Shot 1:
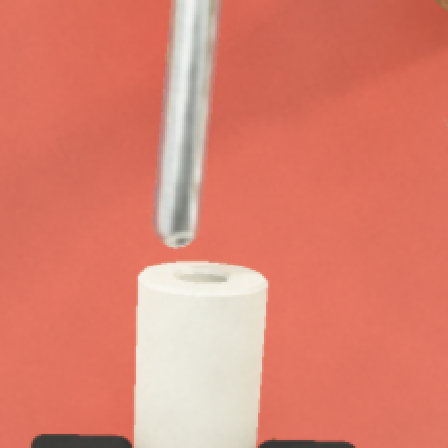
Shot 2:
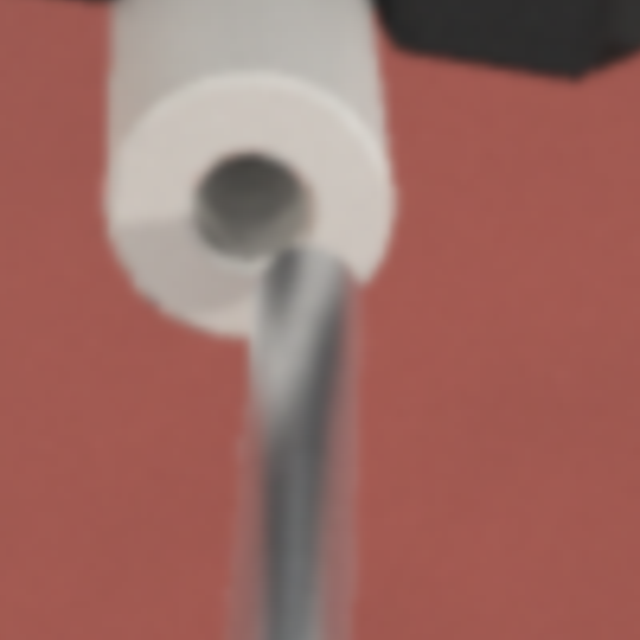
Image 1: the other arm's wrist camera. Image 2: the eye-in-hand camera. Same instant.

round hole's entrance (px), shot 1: (202, 275)
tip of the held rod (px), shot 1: (174, 246)
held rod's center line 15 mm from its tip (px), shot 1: (189, 81)
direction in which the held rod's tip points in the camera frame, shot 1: [-0.10, 0.91, 0.41]
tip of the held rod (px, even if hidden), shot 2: (309, 278)
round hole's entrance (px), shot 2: (250, 211)
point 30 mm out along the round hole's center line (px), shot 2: (264, 548)
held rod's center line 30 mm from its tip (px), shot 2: (289, 615)
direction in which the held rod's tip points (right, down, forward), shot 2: [0.02, -0.54, 0.84]
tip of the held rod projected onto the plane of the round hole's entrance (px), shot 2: (307, 256)
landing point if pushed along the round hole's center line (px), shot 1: (173, 270)

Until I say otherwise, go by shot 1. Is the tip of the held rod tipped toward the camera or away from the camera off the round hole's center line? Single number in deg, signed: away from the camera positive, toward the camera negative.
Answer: 0

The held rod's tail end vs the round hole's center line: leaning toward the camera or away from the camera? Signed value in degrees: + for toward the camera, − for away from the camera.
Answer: 0

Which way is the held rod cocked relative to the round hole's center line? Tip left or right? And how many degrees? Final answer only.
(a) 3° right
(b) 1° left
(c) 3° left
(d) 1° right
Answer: c

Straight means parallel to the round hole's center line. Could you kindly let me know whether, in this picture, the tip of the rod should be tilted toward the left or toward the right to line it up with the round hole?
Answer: The tip should be tilted toward the right.

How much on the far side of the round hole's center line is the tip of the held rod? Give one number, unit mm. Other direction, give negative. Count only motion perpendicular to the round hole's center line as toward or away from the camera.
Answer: 1.5

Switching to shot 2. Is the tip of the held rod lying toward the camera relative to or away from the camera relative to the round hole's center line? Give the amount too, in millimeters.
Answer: away, 2.2 mm

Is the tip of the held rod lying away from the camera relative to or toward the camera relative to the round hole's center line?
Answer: away
